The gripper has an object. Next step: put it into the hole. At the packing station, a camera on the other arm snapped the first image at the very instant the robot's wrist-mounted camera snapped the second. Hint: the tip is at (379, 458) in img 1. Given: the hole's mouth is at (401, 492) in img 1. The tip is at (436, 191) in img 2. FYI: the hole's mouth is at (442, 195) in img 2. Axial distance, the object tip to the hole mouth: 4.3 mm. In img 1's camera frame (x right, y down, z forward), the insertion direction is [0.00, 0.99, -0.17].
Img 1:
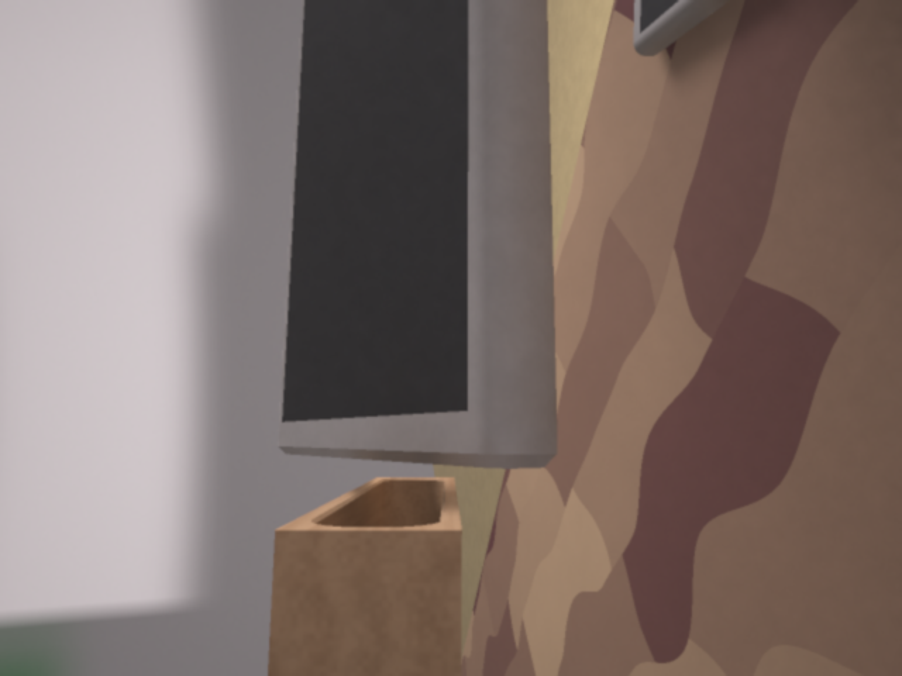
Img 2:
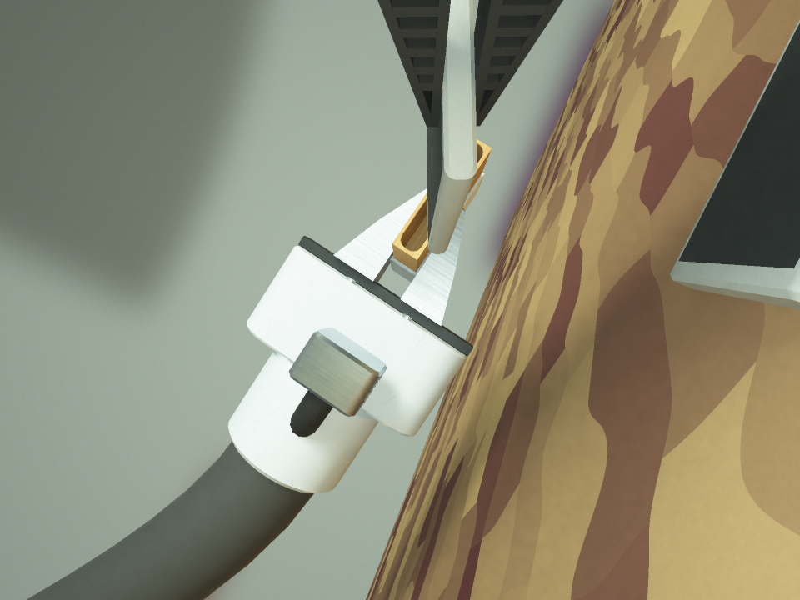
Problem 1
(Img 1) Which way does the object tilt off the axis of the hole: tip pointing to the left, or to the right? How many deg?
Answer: 0 degrees
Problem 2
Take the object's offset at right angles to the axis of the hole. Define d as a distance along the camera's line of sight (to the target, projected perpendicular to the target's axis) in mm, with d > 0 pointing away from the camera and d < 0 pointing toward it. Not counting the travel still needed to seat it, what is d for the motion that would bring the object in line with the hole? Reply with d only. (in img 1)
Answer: 1
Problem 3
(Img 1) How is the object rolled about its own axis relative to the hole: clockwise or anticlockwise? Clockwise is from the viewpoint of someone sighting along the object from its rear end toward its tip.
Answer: anticlockwise
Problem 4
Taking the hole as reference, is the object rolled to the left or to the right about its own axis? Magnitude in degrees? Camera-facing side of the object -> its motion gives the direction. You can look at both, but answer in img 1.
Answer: right, 34 degrees
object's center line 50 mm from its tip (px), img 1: (389, 96)
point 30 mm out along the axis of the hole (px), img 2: (447, 171)
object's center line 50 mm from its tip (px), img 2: (445, 146)
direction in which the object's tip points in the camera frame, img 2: [0.01, 0.11, 0.99]
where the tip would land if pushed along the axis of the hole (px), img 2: (436, 194)
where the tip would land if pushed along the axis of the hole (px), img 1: (379, 493)
